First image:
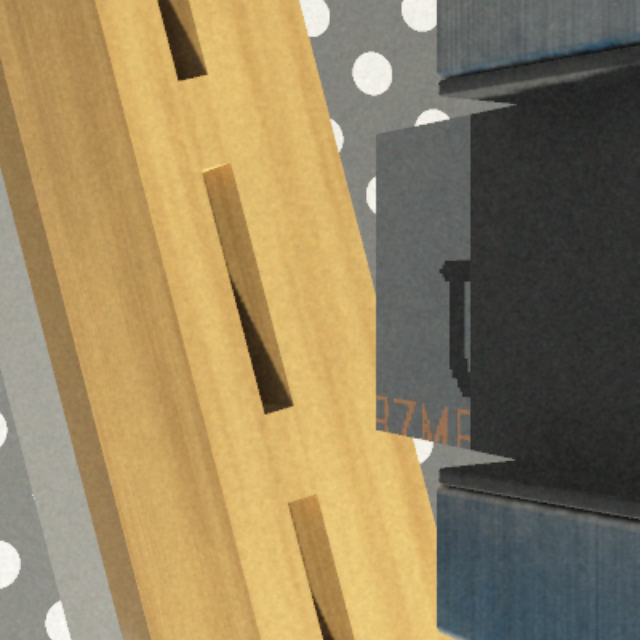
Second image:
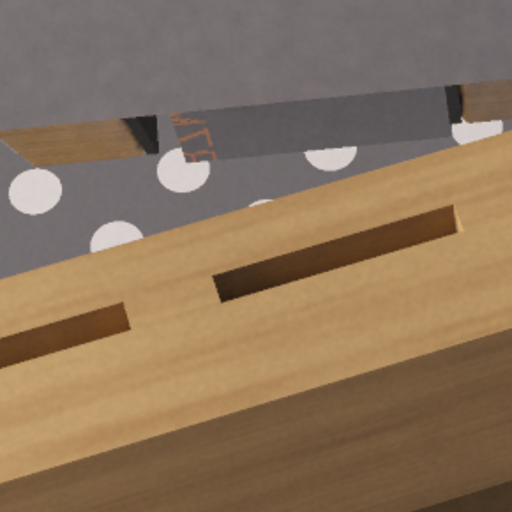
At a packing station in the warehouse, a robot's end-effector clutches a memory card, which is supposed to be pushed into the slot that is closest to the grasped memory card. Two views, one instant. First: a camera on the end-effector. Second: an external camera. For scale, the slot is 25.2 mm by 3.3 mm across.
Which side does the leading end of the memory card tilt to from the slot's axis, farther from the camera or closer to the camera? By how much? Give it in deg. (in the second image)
farther, 1°

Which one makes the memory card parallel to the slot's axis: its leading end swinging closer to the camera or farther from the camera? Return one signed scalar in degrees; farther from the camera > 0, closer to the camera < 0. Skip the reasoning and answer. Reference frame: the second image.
-1

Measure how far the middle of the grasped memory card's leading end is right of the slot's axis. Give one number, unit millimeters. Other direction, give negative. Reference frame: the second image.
-0.7

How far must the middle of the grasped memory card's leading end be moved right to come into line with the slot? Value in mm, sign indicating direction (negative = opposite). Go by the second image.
0.7

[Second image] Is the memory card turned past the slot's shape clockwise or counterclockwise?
clockwise

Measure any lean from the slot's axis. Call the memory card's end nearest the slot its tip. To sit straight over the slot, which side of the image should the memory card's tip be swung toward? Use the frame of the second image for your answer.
Left

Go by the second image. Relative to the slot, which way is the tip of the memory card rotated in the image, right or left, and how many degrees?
Right, 3 degrees

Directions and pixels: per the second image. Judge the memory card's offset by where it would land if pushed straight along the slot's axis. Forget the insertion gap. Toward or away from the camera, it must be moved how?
Away from the camera
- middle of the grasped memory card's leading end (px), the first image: (385, 282)
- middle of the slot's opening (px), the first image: (247, 288)
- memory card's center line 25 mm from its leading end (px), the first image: (609, 282)
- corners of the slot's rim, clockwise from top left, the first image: (201, 169), (230, 162), (294, 406), (264, 414)
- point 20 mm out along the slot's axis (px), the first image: (348, 276)
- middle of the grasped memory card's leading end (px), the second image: (318, 141)
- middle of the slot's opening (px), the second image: (338, 253)
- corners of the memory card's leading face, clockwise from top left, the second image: (185, 144), (451, 117), (452, 137), (186, 164)
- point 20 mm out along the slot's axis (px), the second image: (327, 145)
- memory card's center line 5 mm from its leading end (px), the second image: (312, 112)
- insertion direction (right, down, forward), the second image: [0.02, 0.43, 0.90]
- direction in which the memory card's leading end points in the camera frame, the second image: [0.07, 0.41, 0.91]
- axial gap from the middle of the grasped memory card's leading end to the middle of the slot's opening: 23.3 mm
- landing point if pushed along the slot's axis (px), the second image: (332, 267)
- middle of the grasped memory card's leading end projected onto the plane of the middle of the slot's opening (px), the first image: (262, 294)
